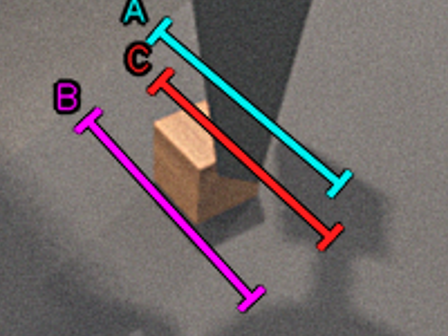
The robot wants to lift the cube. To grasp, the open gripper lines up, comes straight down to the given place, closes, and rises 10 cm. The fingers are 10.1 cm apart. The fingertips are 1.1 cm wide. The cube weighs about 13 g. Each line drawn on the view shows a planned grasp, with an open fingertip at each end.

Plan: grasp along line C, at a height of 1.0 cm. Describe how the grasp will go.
It's held firmly, and lifts cleanly.
